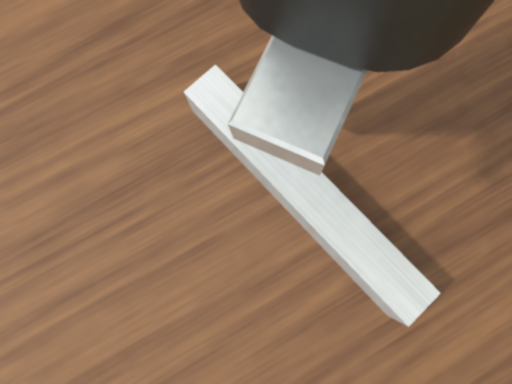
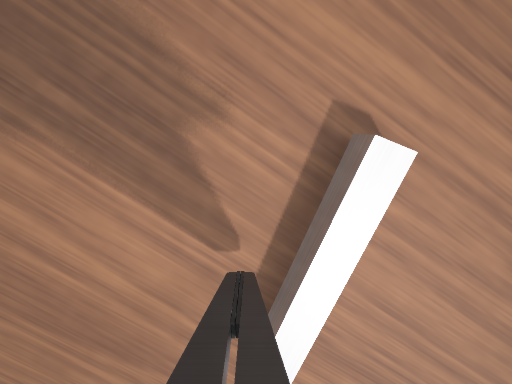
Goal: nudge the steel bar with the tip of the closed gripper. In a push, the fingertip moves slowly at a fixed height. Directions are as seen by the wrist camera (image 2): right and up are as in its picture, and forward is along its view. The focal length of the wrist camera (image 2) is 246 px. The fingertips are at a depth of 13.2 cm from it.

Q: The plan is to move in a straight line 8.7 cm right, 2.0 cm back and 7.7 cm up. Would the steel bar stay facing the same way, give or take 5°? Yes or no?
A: No

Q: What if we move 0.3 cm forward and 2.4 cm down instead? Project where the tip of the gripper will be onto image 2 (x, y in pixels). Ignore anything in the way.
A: (241, 318)

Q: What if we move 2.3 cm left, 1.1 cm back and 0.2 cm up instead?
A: (193, 280)

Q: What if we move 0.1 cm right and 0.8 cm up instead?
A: (242, 261)
